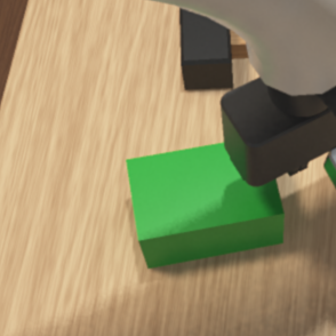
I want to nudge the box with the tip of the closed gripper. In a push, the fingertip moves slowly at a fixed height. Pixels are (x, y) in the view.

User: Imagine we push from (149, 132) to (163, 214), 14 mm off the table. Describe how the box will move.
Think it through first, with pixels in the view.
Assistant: In the view, it goes mostly down.
The center of mass is at (206, 202). Projected to the push's height, it's at (207, 210).
The push's line passes left of the center of mass.
Pushing down, left of the center of mass, turns it counterclockwise.
Answer: It slides, and turns counterclockwise by about 30° (seen from above).
